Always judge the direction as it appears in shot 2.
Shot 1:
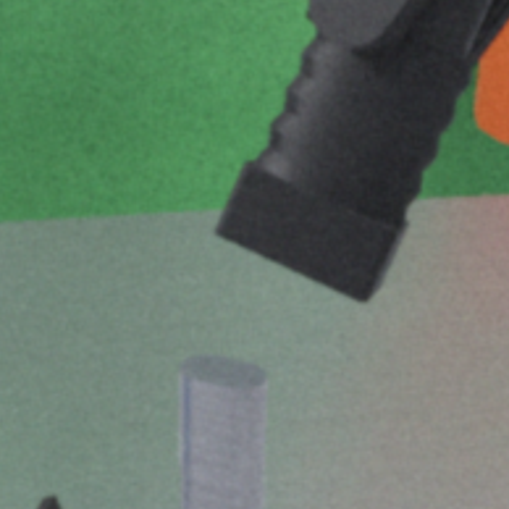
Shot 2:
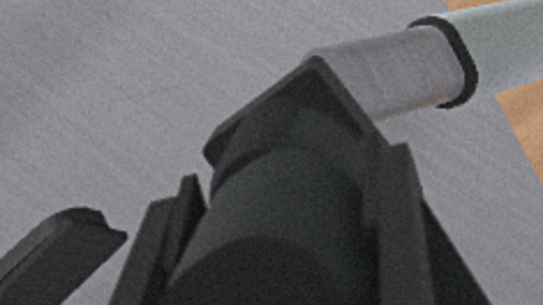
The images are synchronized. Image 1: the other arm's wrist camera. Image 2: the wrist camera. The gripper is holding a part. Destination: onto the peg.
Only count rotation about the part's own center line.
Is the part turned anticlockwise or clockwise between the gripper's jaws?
anticlockwise
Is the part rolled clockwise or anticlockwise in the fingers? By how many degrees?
anticlockwise, 23°
